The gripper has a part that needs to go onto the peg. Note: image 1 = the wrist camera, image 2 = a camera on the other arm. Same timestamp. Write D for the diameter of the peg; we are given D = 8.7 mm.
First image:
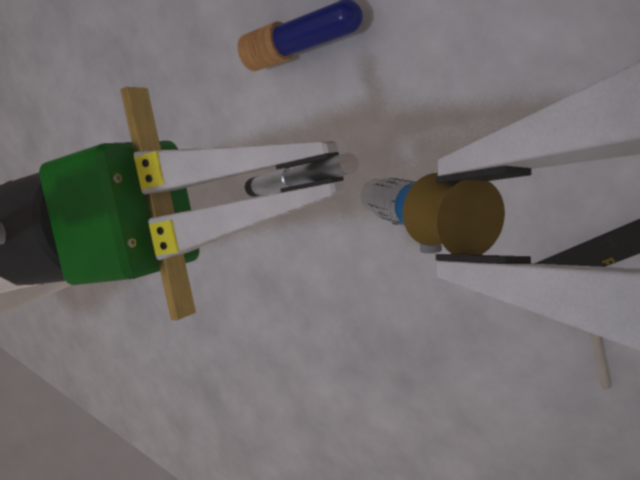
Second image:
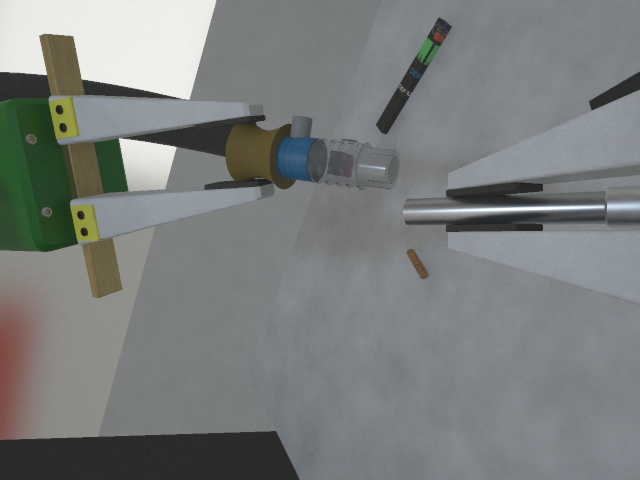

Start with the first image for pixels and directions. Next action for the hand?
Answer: Swing the part's tail end 10 degrees up in the image and 7 degrees away from the camera, pivoting on its leading end. Move the part 14.6 mm up in the image and 4.6 mm towards the camera. Then guide it straight on.

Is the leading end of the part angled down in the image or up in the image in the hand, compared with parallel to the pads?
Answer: up
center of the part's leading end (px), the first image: [375, 195]
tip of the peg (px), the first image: [349, 163]
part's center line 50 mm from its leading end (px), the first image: [449, 213]
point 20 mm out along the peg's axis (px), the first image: [376, 156]
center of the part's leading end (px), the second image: [393, 169]
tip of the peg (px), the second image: [408, 212]
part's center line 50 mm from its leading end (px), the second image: [269, 154]
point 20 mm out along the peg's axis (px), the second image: [354, 213]
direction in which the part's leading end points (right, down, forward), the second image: [0.88, 0.17, -0.45]
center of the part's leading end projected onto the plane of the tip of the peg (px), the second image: [414, 168]
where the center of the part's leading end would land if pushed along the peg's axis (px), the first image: [365, 196]

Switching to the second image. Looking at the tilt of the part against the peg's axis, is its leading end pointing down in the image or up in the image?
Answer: down
